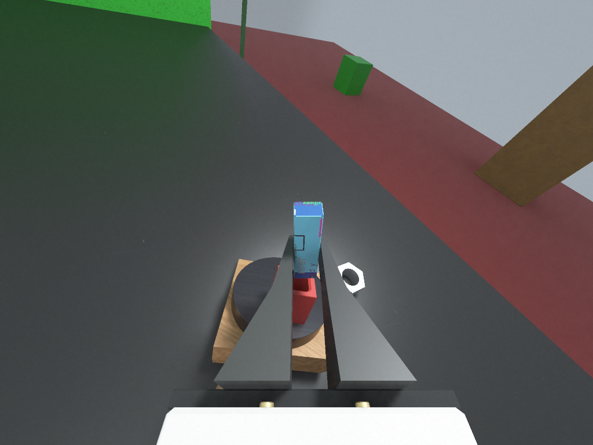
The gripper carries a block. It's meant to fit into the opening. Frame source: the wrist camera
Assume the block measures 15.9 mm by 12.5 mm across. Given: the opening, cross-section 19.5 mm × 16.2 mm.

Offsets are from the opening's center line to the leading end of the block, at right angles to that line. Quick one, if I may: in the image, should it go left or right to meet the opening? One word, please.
left

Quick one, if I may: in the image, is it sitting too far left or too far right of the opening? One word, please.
right

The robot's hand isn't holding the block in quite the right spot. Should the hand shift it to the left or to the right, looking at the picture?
It should shift it to the left.

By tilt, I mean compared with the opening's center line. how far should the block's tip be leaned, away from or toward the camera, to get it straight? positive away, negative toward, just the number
-16°

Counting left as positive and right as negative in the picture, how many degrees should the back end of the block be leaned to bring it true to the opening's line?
-11°

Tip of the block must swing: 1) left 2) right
1
